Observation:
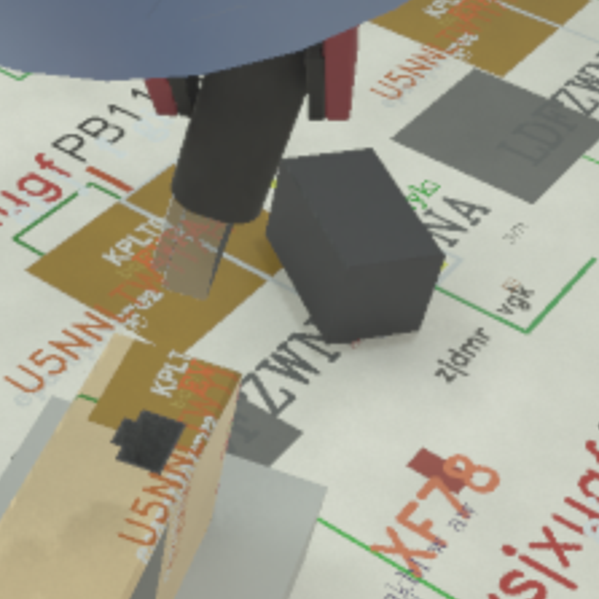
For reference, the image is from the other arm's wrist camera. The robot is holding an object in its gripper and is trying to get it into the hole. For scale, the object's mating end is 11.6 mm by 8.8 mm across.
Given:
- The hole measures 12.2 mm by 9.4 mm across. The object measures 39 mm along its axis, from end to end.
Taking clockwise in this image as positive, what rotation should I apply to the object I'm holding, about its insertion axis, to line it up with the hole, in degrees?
+11°
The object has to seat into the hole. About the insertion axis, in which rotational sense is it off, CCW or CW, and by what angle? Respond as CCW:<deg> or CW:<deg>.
CCW:11
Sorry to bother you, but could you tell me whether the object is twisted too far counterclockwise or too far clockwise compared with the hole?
Counterclockwise
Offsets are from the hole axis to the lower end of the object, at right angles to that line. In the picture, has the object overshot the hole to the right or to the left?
It has overshot to the right.
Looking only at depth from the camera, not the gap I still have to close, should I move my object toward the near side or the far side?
Toward the far side.
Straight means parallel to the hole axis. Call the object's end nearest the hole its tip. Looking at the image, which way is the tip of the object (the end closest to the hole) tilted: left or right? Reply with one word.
left
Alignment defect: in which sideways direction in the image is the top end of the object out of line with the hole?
Right
